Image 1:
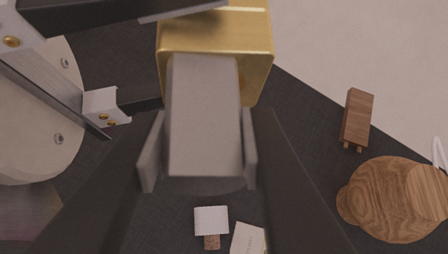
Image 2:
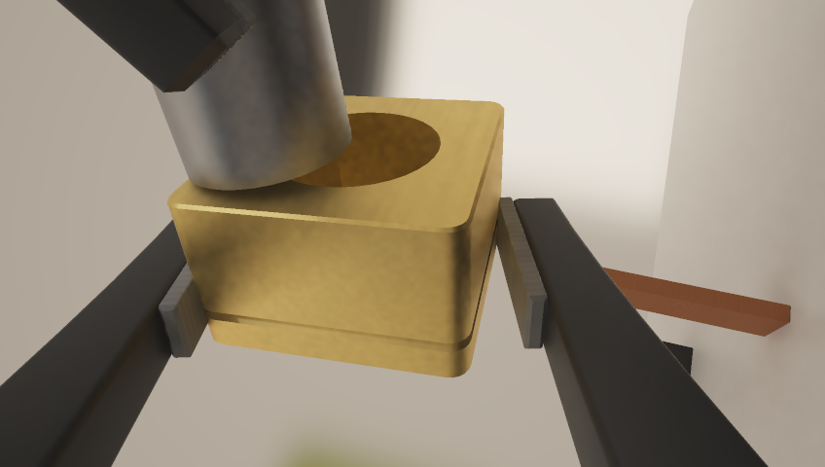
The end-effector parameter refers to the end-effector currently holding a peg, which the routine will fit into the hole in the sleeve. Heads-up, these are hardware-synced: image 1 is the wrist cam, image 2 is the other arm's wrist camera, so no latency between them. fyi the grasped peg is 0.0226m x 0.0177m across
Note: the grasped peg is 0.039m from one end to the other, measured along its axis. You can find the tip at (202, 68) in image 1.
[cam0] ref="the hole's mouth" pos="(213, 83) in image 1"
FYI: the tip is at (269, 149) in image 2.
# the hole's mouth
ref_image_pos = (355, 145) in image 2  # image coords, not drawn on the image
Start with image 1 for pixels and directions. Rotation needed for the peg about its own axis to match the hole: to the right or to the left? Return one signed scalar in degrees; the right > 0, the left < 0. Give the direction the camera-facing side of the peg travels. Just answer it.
-3
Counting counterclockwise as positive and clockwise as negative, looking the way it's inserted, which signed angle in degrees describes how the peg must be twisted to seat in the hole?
3°
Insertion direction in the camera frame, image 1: [-0.04, -0.91, 0.40]
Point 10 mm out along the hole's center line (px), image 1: (213, 108)
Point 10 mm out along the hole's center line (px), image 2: (346, 73)
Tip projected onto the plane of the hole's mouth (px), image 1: (202, 66)
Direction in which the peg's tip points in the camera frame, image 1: [-0.05, -0.88, 0.48]
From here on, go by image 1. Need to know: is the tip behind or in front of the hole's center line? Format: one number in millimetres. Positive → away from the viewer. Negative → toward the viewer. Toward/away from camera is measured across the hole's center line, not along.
-11.0
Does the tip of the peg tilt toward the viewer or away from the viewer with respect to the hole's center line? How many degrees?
Away, 5°
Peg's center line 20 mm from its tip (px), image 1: (203, 122)
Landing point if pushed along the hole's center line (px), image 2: (270, 154)
